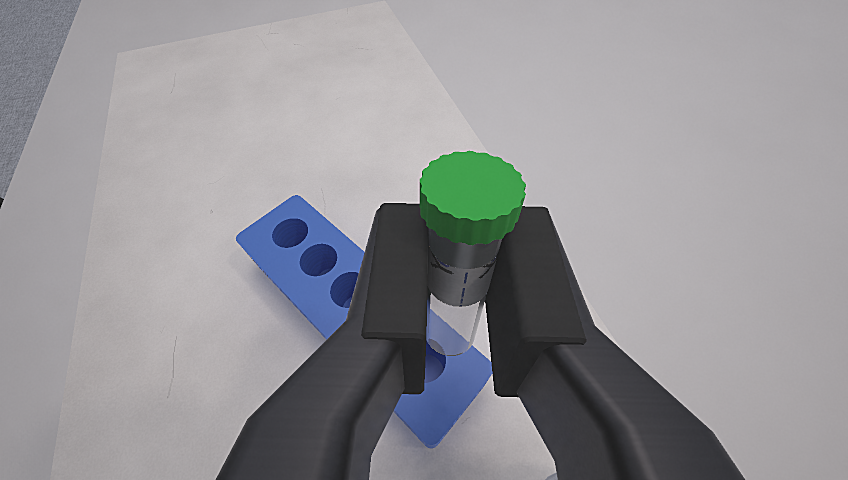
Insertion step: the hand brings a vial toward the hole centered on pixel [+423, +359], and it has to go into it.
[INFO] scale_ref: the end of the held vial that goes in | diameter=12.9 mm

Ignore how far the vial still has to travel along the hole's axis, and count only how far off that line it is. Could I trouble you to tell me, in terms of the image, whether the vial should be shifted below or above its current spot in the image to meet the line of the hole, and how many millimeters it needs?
Above, 3 mm
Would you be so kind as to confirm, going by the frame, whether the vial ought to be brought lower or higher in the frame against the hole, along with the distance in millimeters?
Higher, 3 mm
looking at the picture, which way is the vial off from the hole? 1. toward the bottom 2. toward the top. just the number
1
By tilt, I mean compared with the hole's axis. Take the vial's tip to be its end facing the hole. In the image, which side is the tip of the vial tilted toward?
Left
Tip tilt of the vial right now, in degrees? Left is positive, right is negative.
+1.7°
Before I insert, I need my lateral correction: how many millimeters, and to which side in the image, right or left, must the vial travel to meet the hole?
7 mm, left
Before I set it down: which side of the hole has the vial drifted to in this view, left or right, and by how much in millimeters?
Right, 7 millimeters
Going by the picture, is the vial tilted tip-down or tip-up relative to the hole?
tip-down
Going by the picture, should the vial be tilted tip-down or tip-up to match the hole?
tip-up
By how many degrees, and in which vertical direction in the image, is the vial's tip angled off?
8.1° down
